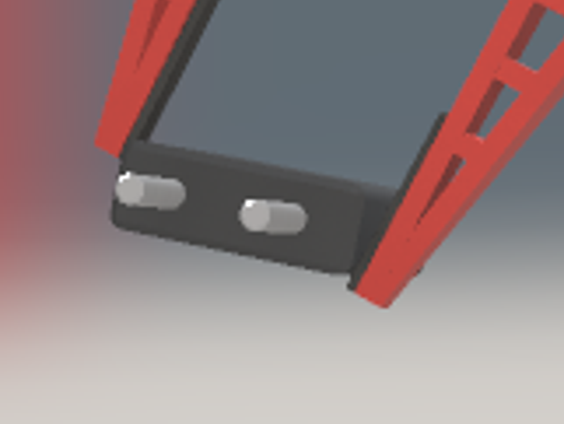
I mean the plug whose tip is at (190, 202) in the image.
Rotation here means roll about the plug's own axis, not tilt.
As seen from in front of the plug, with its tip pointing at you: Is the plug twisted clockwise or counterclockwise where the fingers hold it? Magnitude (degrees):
17.0° counterclockwise
